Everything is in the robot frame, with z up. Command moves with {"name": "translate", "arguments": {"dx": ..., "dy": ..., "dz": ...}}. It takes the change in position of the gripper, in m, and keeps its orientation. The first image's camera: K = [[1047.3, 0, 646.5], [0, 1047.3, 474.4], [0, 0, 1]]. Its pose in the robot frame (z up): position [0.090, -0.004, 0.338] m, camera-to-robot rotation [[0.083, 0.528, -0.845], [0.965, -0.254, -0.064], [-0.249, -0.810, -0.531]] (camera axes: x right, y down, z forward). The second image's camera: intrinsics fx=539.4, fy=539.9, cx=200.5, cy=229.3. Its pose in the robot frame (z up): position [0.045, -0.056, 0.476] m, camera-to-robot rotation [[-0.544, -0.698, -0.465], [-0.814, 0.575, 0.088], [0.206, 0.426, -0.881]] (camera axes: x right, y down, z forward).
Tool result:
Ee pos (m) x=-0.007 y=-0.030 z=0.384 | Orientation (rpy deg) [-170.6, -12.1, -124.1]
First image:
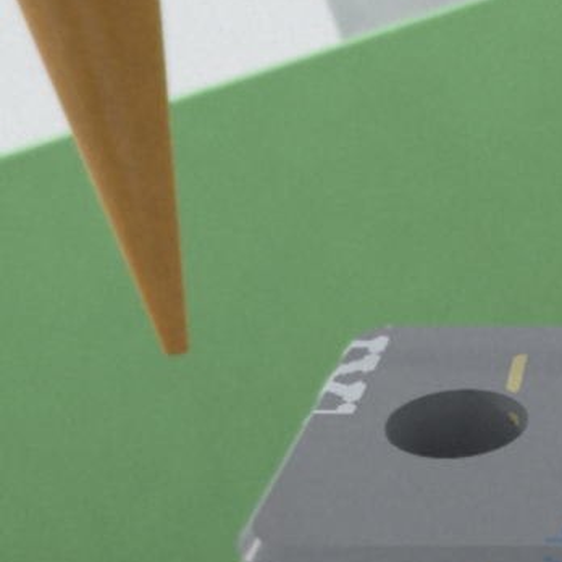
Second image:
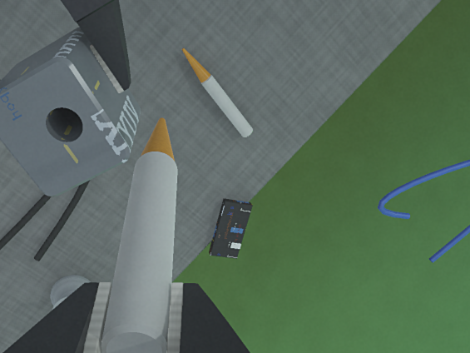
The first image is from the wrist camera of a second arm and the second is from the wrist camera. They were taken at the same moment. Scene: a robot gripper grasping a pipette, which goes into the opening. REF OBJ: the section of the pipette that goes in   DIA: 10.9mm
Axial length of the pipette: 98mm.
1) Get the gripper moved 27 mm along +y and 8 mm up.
{"name": "translate", "arguments": {"dx": 0.000, "dy": 0.027, "dz": 0.008}}
